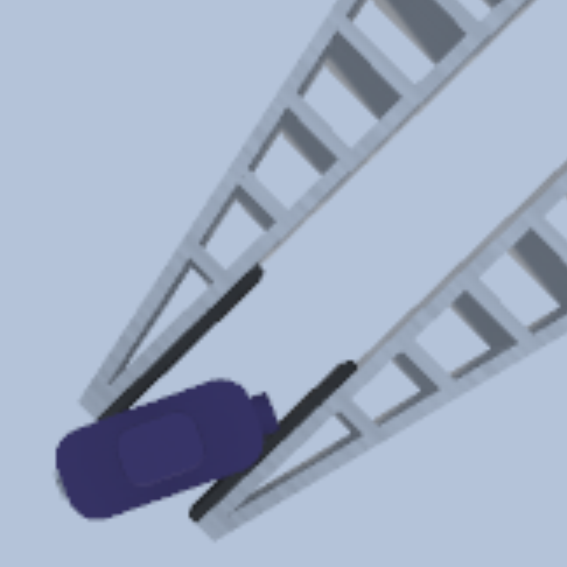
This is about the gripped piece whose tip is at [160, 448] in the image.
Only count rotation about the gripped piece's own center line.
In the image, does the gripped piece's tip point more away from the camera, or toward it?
toward
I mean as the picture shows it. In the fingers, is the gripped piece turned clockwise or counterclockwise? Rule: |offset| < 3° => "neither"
clockwise
